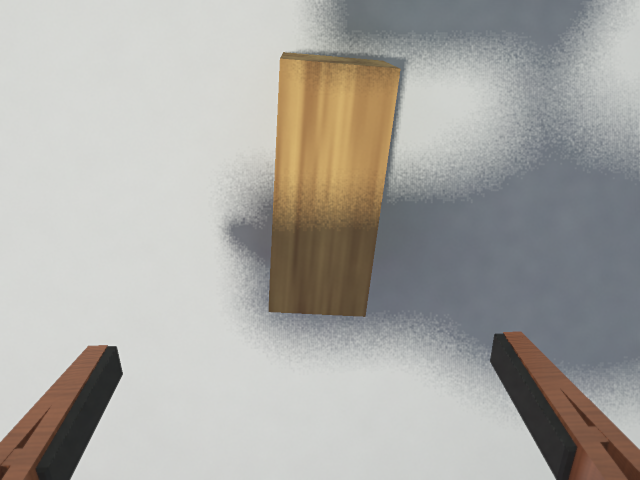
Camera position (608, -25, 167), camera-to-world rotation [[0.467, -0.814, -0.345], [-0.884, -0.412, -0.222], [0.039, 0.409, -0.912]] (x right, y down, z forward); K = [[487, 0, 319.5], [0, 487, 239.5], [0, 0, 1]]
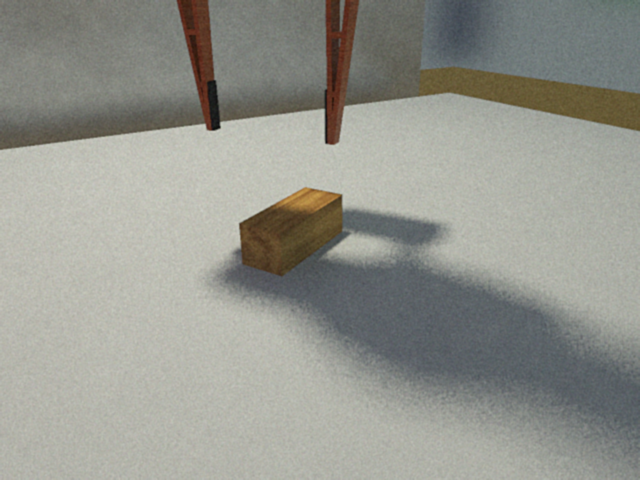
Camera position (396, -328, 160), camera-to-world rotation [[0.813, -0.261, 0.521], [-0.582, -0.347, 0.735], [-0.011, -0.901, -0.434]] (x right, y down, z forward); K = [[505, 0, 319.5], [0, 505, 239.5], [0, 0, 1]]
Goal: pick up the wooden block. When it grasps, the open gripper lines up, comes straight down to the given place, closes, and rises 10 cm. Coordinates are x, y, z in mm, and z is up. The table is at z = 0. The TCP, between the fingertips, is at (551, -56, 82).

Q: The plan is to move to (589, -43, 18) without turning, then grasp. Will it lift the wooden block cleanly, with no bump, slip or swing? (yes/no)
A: yes

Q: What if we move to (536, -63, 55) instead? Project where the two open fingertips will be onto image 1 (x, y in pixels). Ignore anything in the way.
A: (161, 344) and (445, 335)

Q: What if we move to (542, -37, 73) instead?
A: (41, 331) and (387, 320)
